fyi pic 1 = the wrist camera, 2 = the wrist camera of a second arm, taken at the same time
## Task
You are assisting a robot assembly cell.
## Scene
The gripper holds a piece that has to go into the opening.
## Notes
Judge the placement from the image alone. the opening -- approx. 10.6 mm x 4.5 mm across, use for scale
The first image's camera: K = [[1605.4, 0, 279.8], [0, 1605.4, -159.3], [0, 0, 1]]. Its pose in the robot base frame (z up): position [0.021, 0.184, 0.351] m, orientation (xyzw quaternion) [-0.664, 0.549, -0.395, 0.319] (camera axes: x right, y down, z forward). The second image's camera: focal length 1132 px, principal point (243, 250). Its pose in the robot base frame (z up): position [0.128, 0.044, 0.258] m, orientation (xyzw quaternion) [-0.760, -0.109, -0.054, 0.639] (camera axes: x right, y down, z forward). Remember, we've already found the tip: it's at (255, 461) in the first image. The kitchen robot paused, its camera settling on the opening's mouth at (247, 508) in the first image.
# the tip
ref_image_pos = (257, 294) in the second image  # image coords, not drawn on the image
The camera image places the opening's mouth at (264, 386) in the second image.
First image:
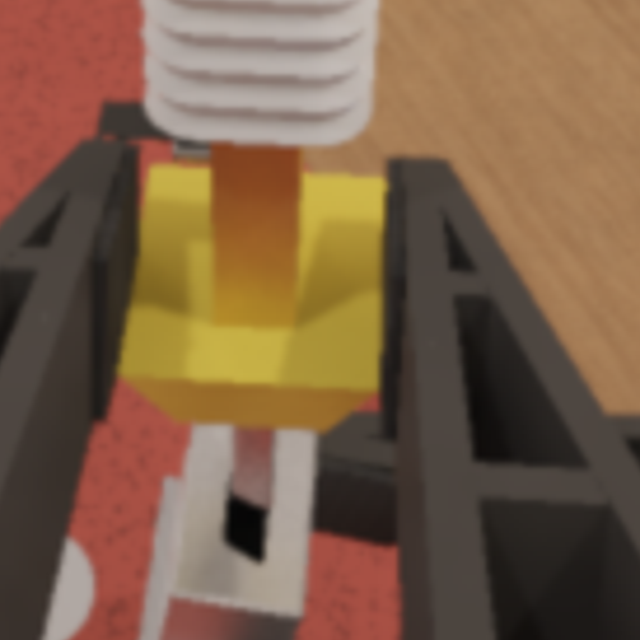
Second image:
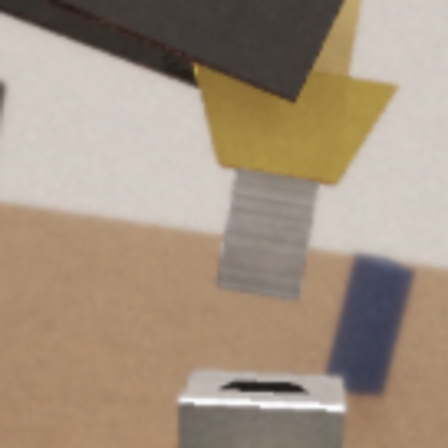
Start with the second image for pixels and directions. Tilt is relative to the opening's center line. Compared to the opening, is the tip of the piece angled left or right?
Left.
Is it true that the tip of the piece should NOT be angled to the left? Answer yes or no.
yes
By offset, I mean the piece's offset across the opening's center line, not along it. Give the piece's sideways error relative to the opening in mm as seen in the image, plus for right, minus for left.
-1.2 mm
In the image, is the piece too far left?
Yes
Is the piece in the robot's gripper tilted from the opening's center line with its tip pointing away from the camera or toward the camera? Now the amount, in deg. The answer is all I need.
8° toward
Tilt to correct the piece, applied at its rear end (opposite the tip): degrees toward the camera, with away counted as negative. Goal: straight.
8°
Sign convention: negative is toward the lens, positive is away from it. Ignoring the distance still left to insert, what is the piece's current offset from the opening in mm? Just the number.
0.8
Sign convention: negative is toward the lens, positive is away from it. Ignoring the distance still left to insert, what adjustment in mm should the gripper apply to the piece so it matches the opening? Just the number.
-0.8
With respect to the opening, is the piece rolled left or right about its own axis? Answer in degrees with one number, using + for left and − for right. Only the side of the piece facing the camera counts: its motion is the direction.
-1
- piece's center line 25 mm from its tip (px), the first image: (258, 273)
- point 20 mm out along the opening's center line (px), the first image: (279, 400)
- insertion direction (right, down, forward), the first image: [-0.15, 0.75, 0.64]
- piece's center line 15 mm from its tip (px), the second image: (278, 168)
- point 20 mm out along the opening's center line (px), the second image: (270, 219)
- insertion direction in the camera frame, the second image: [-0.03, 0.99, 0.16]
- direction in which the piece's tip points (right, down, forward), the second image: [-0.17, 0.99, 0.03]
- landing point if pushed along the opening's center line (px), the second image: (254, 384)
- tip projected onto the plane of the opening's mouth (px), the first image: (238, 518)
